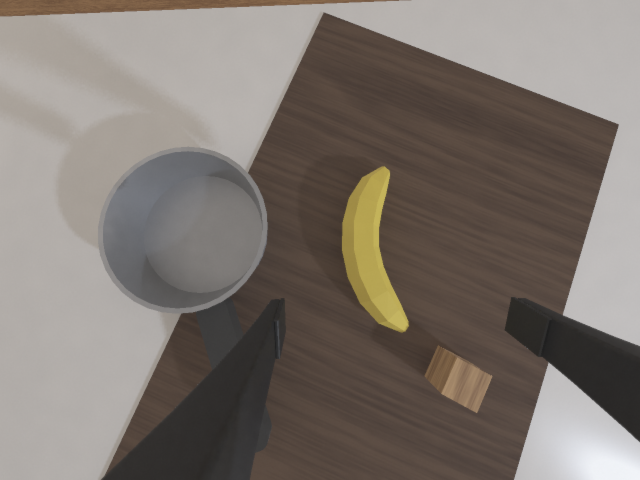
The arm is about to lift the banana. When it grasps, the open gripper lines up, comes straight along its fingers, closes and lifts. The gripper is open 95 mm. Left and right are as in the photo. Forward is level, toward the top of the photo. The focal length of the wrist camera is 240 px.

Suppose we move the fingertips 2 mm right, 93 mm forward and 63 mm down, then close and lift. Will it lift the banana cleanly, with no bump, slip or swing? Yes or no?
No
